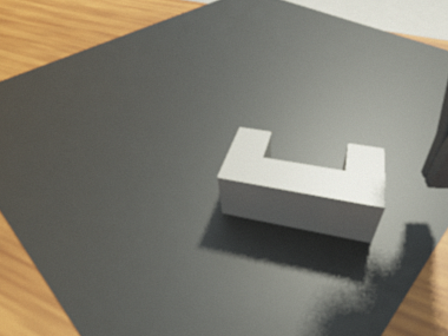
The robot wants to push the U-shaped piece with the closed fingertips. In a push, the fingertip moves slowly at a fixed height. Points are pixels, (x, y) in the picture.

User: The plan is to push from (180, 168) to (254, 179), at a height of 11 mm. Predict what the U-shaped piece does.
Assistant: It slides along with almost no turn.
